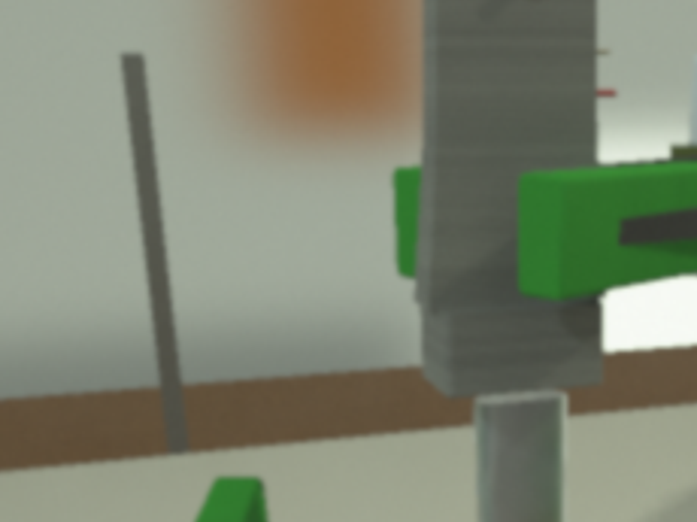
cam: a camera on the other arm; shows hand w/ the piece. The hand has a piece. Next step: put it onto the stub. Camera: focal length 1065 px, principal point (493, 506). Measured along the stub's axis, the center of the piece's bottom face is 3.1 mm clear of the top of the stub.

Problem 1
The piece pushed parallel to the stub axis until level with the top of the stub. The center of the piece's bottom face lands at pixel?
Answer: (511, 403)
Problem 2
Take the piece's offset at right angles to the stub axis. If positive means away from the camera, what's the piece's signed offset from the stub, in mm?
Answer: -4.3 mm
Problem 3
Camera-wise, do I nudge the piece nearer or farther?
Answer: farther
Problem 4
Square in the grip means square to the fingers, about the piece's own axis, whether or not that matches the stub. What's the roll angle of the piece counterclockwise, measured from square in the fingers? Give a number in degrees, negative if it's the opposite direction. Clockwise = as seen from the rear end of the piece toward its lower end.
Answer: -27
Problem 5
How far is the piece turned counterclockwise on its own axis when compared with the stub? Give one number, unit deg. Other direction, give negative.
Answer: 0
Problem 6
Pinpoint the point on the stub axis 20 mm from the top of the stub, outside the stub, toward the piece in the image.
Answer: (518, 245)
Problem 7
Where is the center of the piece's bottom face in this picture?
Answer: (511, 380)
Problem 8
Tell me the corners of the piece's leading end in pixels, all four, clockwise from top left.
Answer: (420, 375), (567, 363), (605, 385), (447, 399)
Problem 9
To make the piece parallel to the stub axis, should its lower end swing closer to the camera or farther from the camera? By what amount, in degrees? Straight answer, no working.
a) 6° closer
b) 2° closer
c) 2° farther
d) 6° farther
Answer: b
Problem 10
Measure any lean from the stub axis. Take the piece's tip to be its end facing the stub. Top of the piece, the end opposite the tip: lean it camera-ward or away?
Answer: Away
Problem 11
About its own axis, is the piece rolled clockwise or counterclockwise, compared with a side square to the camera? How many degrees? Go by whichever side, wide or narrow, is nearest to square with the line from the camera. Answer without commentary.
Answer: counterclockwise, 19°
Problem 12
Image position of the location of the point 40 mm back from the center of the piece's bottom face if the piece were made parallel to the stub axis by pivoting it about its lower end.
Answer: (505, 48)
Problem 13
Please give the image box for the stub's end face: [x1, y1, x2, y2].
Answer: [474, 390, 565, 403]
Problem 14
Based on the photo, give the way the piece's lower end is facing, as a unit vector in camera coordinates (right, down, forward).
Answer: [0.01, 0.94, 0.35]
